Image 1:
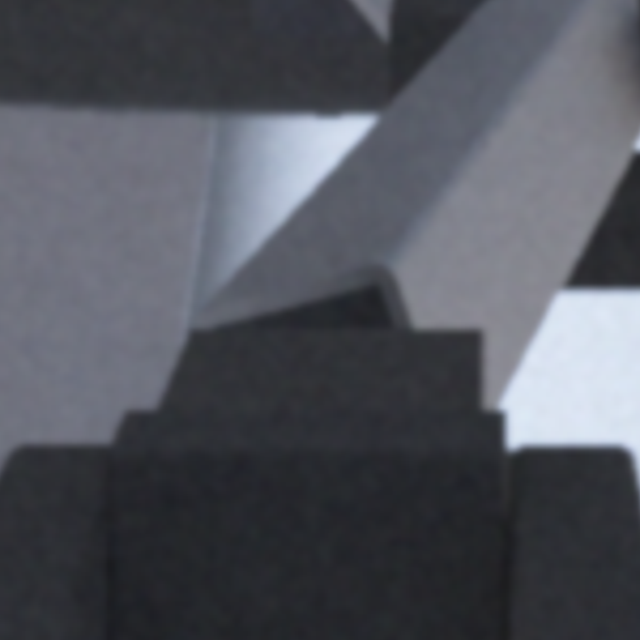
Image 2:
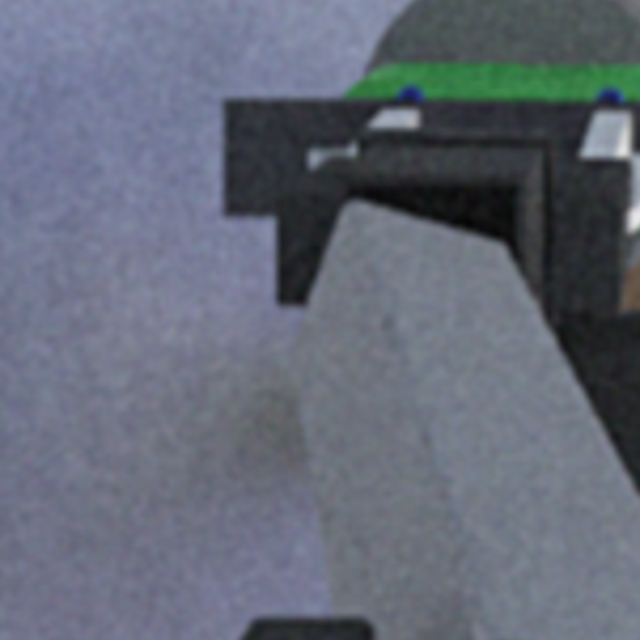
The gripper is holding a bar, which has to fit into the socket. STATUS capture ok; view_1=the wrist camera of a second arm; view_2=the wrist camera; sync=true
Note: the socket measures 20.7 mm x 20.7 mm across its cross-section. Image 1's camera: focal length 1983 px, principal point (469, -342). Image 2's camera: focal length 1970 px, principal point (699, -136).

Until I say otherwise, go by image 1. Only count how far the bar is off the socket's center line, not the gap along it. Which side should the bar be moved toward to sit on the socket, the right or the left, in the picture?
right

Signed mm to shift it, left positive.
-2.0 mm

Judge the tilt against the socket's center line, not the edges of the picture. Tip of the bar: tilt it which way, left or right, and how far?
13.9° to the right

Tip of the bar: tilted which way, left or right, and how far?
13.9° to the left

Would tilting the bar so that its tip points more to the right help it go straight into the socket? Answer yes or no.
yes

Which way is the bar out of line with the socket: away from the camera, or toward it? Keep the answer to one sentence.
It is out of line toward the camera.

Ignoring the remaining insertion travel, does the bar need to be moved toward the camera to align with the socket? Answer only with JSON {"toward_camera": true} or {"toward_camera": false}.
{"toward_camera": false}

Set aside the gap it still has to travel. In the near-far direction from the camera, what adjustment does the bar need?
Move it farther from the camera.

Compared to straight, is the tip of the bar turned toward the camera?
No

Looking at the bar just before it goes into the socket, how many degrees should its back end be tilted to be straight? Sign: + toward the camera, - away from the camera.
-9.2°
